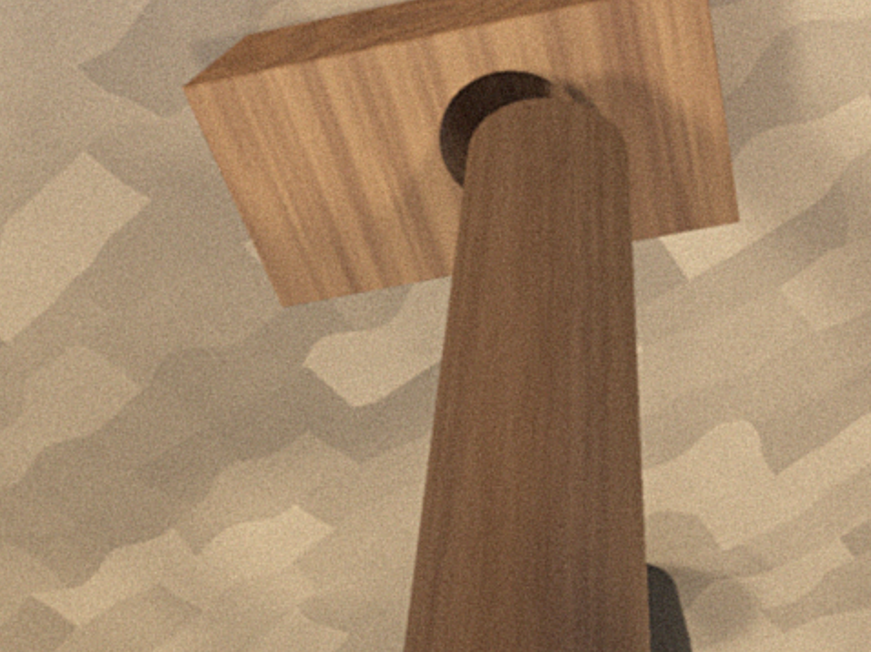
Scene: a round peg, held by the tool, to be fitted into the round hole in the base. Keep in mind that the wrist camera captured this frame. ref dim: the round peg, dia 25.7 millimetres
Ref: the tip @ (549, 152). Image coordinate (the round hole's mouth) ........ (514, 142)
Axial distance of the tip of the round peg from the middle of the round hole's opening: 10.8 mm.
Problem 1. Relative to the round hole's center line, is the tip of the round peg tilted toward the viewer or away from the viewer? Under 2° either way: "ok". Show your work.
Tip at (549, 152)
50 mm back along its center line: (537, 424)
If it were straight, that would be at (533, 323)
The difference has a component of 114.6 px away from the viewer
At about 6.77 px/mm, that's 114.6 / 6.77 = 16.9 mm
Its rear end leans asin(16.9 / 50) = 20° that way, so its tip points toward the viewer
=> toward
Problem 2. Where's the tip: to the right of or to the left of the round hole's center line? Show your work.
Tip at (549, 152), round hole at (514, 142)
Gap along the axis ≈ 10.8 mm
Pushed straight in, it lands at (551, 128)
Its miss has a component of 35.1 px to the right
Scale that way ≈ 5.8 px/mm
Offset = 35.1 / 5.8 = 6.1 mm
=> right
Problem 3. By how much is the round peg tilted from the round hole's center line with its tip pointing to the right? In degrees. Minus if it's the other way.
-3
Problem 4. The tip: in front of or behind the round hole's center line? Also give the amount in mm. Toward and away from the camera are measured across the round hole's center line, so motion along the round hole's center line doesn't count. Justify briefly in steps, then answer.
Tip at (549, 152), round hole at (514, 142)
Gap along the axis ≈ 10.8 mm
Pushed straight in, it lands at (551, 128)
Its miss has a component of 20.0 px toward the viewer
Scale that way ≈ 5.4 px/mm
Offset = 20.0 / 5.4 = 3.7 mm
=> 3.7 mm in front
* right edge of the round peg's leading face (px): (615, 160)
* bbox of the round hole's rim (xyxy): [439, 70, 588, 209]
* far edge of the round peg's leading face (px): (540, 198)
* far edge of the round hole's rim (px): (505, 209)
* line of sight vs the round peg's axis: 43°
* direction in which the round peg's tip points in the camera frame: [-0.01, -0.76, 0.65]
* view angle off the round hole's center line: 22°
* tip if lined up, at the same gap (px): (509, 167)
